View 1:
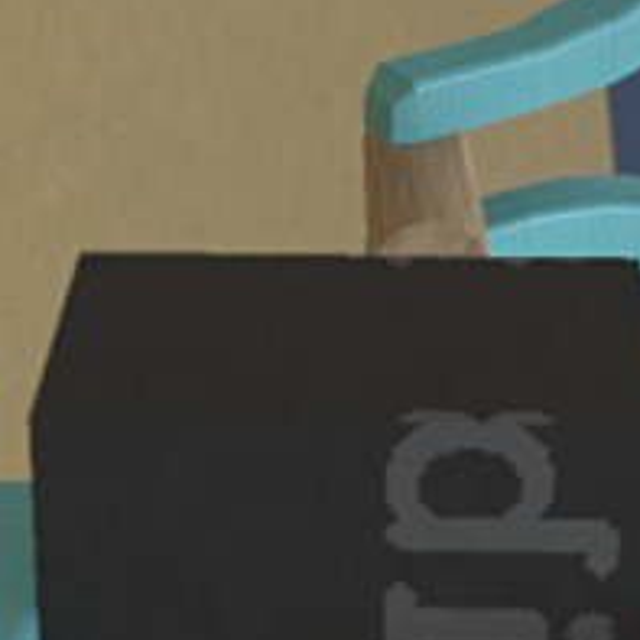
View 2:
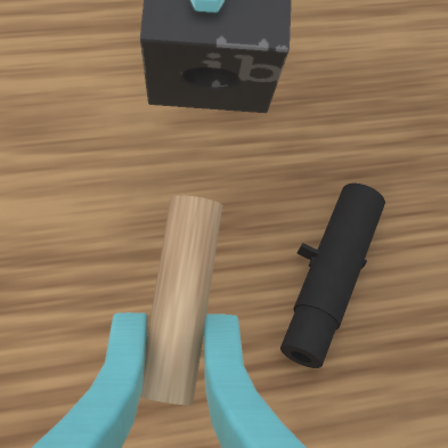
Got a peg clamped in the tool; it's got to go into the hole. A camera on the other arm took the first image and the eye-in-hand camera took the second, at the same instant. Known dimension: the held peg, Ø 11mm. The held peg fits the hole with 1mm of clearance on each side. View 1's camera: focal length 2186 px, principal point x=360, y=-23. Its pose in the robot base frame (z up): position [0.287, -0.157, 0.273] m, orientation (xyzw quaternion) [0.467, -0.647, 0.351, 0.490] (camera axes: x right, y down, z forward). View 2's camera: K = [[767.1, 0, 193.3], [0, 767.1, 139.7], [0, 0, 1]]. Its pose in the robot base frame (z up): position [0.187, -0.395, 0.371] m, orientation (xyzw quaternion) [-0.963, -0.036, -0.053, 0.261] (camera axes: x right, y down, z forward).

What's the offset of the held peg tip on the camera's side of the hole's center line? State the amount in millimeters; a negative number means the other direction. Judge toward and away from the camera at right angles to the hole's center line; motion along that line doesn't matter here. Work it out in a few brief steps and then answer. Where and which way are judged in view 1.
View 1: tip at x=431, y=281, hole at x=377, y=437
View 2: tip at x=196, y=201, hole at x=210, y=79
Let g be the gap along the axis, d the offset away from view 1's camera, and s the offset to the right in view 1
s ≈ 4.6 mm
In view 1 it looks 13.5 mm out along the axis: 0.5 g - 0.87 d + 0.02 s = 13.5
In view 2 it looks 25.6 mm out along the axis: 0.94 g - 0.02 d - 0.35 s = 25.6
Solving: g = 29.0 mm, d = 1.2 mm
So: -1.2
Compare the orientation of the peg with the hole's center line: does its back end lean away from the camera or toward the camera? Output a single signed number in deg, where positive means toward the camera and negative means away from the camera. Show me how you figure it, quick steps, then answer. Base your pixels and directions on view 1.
Tip at x=431, y=281
30 mm back along its center line: x=418, y=173
If it were straight, that would be at x=425, y=150
The difference has a component of 23.0 px away from the camera
At about 9.15 px/mm, that's 23.0 / 9.15 = 2.5 mm
Its back end leans asin(2.5 / 30) = 5° that way, so its tip points toward the camera
So: -5
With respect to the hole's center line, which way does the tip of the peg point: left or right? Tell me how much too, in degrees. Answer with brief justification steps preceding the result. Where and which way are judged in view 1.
Tip at x=431, y=281
30 mm back along its center line: x=418, y=173
If it were straight, that would be at x=425, y=150
The difference has a component of 7.9 px left
At about 9.89 px/mm, that's 7.9 / 9.89 = 0.8 mm
Its back end leans asin(0.8 / 30) = 2° that way, so its tip points right
So: 2 degrees right
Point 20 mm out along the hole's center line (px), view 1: x=378, y=316
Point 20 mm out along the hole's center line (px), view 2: x=204, y=165
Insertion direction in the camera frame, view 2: [0.07, -0.96, 0.28]
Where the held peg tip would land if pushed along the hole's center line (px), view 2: x=205, y=71
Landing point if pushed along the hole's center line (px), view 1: x=439, y=451
